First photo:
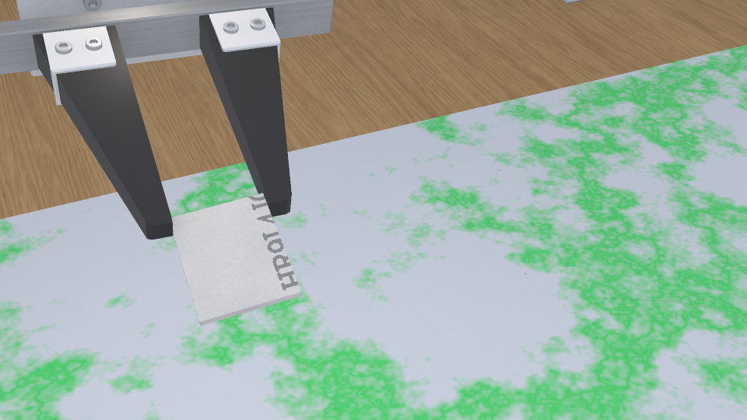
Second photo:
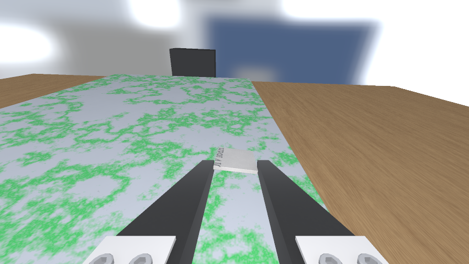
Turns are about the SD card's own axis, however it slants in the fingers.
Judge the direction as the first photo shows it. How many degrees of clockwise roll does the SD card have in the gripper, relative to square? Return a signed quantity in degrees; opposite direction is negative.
-7.0
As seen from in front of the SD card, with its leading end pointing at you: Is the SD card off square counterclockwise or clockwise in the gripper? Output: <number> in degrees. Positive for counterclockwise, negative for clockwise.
7.0
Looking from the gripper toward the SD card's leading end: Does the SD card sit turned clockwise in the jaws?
Yes
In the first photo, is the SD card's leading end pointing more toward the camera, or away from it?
Toward
